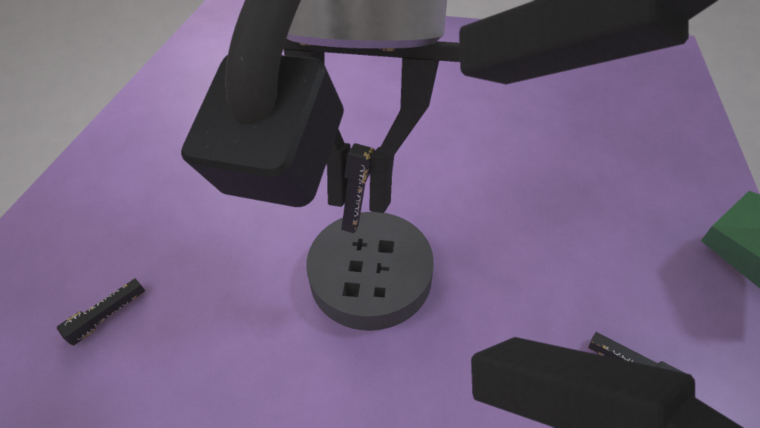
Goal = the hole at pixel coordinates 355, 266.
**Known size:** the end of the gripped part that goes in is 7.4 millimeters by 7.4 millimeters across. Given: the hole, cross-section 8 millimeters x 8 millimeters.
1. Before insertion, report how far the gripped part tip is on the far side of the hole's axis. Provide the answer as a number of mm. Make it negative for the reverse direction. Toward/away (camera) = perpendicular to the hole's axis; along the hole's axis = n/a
-6.5
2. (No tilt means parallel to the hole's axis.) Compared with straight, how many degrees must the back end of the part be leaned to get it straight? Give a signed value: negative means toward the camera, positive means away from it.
-8.0°
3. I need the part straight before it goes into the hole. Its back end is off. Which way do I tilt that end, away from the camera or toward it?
Toward the camera.
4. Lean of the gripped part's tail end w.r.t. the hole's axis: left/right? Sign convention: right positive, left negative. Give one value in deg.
10.9
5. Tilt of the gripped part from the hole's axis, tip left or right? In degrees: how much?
10.9 degrees left
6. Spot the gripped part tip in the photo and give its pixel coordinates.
(350, 227)
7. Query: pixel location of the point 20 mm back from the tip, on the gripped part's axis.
(354, 197)
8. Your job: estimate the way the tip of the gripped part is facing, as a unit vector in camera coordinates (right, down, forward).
[-0.15, 0.76, 0.63]
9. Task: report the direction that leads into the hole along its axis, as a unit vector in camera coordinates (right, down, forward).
[0.02, 0.65, 0.76]
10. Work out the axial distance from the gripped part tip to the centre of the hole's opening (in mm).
44.7
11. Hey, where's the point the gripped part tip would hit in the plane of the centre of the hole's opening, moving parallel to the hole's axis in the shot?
(355, 275)
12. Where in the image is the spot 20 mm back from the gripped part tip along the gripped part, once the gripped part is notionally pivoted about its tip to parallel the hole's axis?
(347, 201)
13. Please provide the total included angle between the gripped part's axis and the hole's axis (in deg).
13.5
